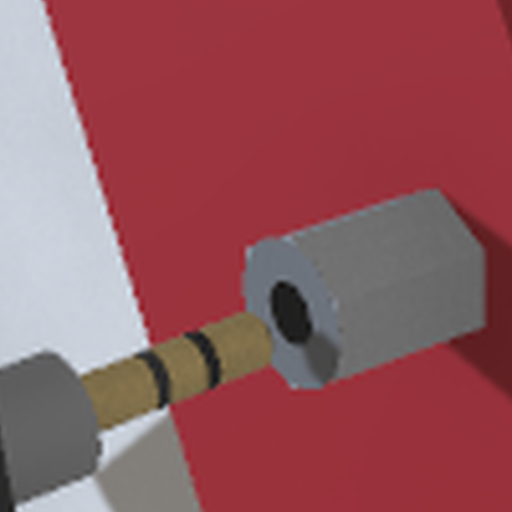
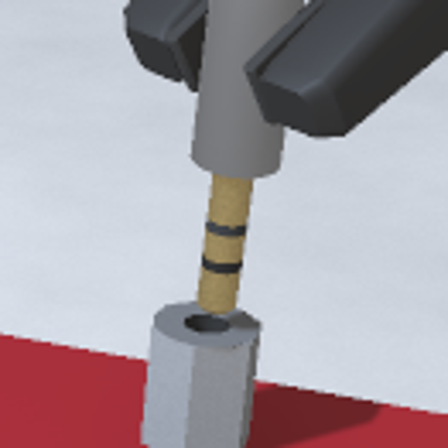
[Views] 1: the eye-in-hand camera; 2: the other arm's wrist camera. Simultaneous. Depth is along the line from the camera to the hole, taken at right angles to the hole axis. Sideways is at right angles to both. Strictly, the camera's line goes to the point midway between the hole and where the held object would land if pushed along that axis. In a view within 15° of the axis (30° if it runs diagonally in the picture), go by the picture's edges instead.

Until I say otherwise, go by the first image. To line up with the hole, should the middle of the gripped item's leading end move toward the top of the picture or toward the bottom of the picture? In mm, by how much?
Up, 0.7 mm

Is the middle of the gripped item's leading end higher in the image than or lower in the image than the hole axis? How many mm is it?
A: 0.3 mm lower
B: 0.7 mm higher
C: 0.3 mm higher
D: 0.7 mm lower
D
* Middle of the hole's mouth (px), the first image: (291,313)
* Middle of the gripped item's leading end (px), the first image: (261,336)
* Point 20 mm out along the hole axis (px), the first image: (11,411)
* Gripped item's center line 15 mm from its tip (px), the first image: (50,419)
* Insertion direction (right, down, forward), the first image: [0.85, -0.18, 0.50]
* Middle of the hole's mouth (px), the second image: (206,324)
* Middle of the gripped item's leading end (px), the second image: (215,308)
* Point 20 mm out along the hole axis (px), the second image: (229,107)
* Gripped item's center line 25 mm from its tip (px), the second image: (252,35)
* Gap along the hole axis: 2.0 mm
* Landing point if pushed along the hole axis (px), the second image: (213,329)
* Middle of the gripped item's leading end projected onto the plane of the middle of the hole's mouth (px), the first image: (288,327)

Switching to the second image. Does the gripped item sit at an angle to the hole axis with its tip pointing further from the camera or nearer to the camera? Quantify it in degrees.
Further, 3 degrees

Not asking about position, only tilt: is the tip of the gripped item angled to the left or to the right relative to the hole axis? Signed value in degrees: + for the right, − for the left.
-1
